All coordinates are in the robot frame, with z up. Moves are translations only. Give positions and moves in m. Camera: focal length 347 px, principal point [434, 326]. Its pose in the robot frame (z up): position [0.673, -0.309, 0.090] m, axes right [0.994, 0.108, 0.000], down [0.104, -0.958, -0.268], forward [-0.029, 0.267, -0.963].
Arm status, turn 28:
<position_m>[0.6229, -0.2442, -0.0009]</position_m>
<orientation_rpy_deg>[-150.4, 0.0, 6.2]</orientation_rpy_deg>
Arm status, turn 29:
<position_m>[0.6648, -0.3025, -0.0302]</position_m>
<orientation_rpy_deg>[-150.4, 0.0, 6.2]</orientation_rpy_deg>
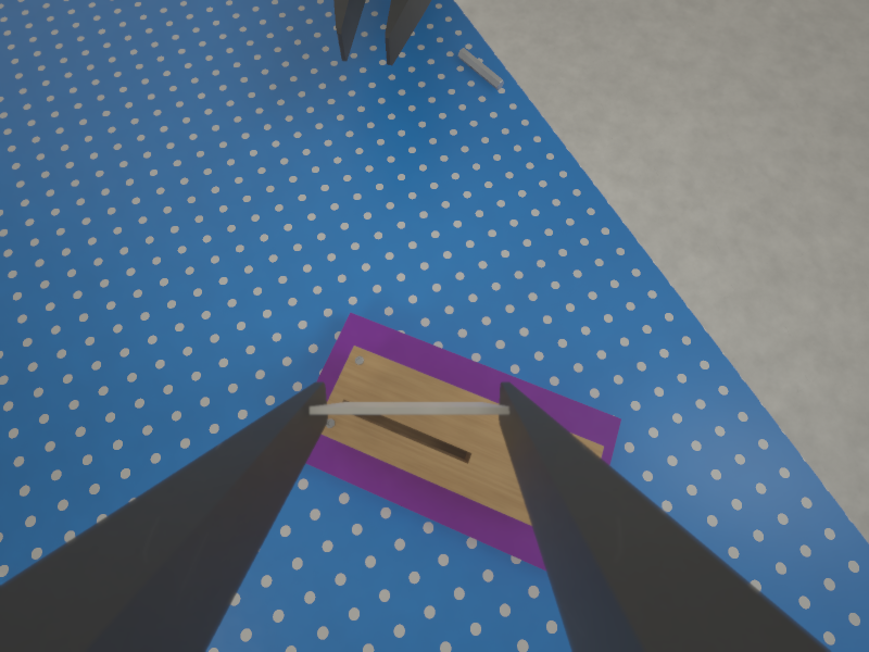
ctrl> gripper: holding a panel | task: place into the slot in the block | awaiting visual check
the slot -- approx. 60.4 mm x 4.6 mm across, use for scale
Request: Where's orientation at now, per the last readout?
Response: [-150.4, 0.0, 6.2]
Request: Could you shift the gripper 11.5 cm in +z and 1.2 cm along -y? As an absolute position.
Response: [0.6648, -0.3145, 0.0848]
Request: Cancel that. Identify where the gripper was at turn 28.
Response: [0.6229, -0.2442, -0.0009]
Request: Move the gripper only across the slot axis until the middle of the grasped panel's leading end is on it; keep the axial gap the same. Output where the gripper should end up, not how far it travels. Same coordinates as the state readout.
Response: [0.6614, -0.3134, -0.0302]
